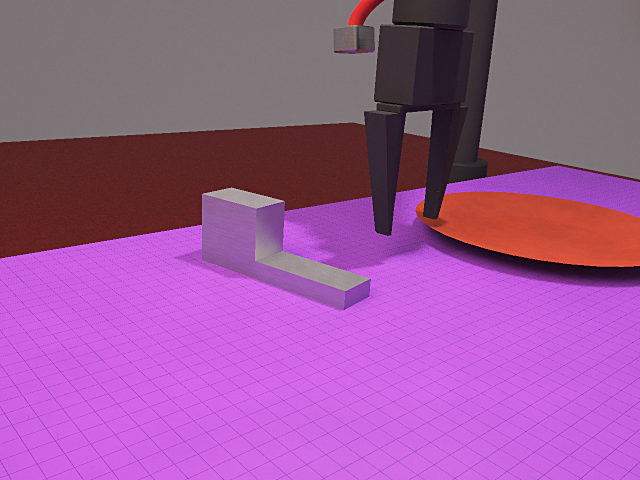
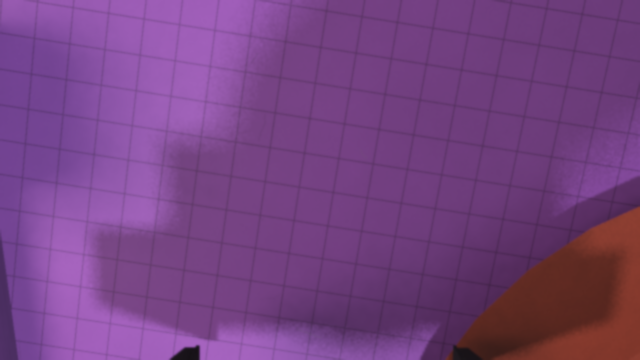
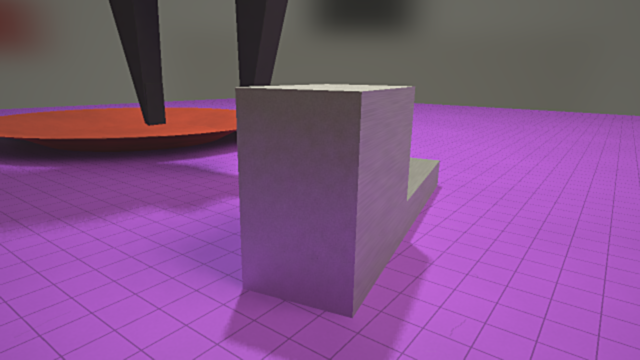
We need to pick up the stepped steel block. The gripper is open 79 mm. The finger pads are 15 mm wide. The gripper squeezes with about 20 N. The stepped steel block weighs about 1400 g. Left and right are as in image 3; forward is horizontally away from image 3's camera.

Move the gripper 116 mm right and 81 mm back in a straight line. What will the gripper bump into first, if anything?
Nothing
